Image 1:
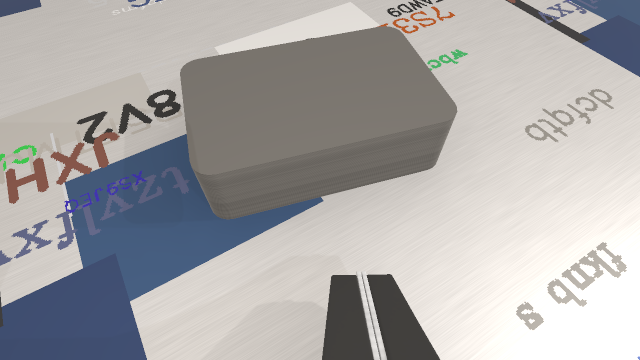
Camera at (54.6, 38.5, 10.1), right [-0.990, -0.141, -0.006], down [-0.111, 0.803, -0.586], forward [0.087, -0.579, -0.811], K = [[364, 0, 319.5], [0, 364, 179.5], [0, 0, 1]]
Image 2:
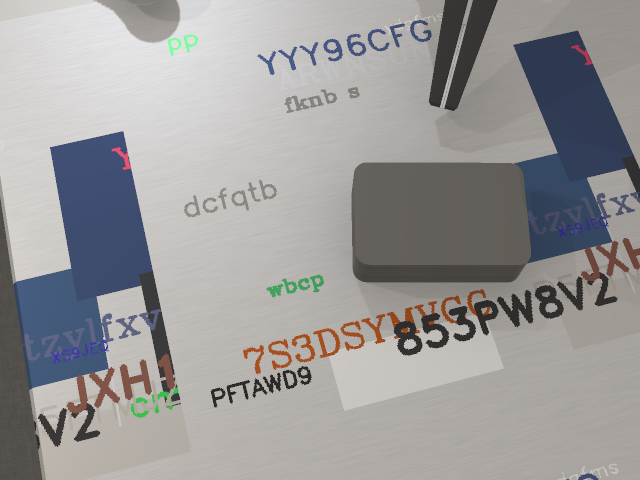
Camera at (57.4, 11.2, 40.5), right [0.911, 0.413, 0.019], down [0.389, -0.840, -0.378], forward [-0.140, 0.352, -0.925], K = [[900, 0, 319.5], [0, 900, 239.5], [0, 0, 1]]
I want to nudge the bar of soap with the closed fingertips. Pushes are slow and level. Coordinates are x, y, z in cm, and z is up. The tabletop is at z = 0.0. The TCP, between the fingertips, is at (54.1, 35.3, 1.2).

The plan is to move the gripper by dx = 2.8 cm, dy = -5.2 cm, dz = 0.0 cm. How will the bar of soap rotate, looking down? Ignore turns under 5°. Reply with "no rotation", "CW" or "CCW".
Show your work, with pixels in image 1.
The push goes from (360, 292) to (289, 128).
In image 1, it goes mostly up.
The center of mass is at (312, 114).
The push's line passes left of the center of mass.
Pushing up, left of the center of mass, turns it clockwise.
Answer: CW

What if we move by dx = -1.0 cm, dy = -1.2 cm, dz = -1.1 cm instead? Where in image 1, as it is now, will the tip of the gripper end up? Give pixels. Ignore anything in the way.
(396, 267)

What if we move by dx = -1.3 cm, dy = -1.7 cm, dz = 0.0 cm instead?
(413, 237)
